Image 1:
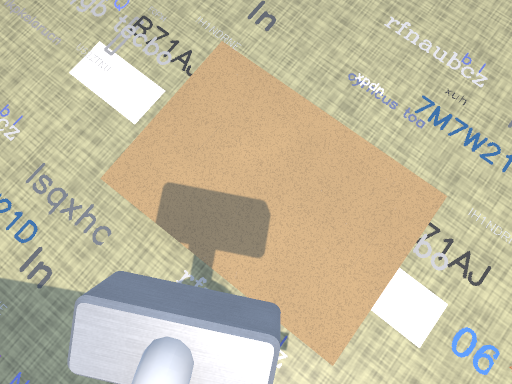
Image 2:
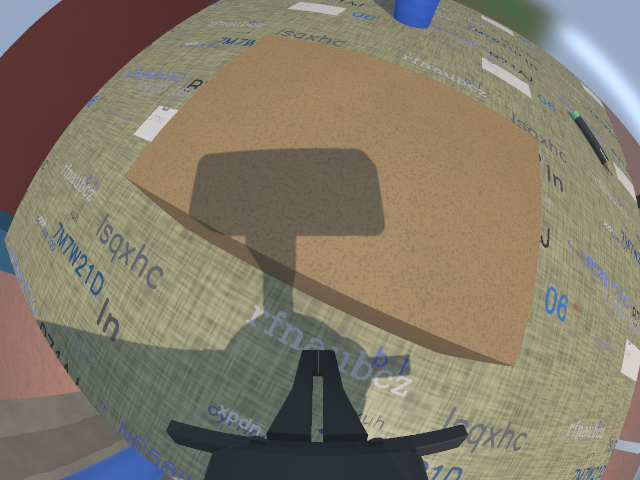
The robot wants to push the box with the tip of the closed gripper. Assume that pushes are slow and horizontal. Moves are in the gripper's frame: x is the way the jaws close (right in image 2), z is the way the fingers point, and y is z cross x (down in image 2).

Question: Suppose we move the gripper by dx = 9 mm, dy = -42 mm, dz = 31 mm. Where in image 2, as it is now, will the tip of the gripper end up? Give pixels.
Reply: (338, 248)

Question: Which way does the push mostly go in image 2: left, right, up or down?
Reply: up

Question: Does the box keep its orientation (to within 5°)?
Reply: Yes

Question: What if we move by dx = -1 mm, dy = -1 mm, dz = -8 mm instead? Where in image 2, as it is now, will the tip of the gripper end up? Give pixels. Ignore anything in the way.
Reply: (317, 362)
